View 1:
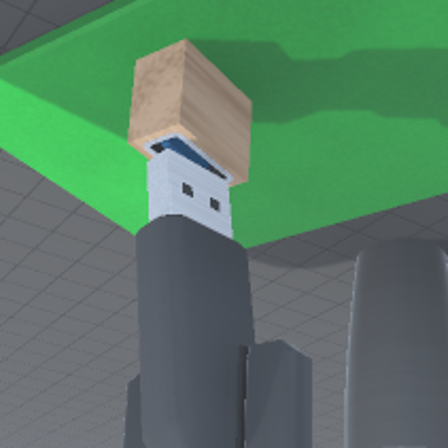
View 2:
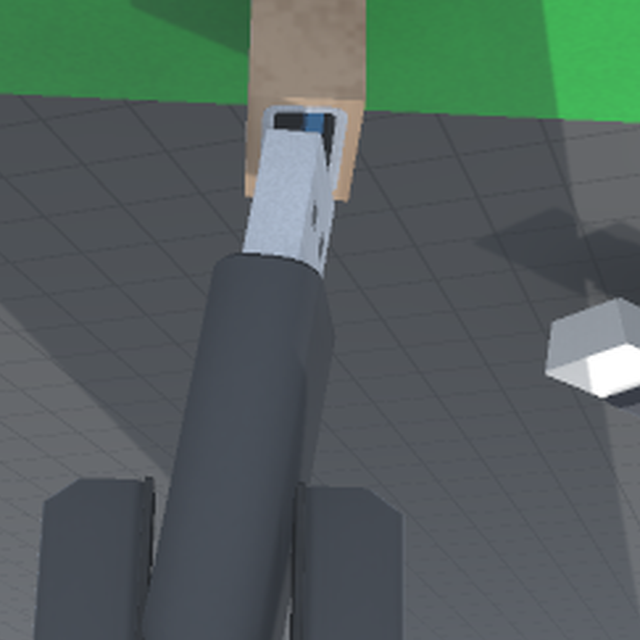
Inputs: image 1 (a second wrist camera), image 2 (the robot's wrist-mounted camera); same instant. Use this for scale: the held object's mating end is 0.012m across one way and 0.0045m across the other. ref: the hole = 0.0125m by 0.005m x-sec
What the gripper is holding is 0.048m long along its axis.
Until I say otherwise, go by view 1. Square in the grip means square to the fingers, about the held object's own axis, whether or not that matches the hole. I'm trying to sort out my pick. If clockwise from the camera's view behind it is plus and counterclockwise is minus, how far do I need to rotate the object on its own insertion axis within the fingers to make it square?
10°

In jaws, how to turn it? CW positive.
+10°

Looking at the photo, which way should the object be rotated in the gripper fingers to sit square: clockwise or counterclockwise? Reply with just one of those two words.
clockwise

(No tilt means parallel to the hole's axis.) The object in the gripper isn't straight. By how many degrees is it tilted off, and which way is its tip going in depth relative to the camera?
5°, tip away from the camera

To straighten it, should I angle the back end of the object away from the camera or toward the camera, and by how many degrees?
Away from the camera, 5 degrees

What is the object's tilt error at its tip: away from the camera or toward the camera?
The tip is off by 5° away from the camera.

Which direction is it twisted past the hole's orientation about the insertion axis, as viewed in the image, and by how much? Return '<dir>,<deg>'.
counterclockwise,10

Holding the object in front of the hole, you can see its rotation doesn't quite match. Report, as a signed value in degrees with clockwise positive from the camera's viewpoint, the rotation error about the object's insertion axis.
-10 degrees

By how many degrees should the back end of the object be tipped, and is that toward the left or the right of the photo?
6°, toward the left.

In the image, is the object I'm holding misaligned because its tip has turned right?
No

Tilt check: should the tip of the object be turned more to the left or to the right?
right
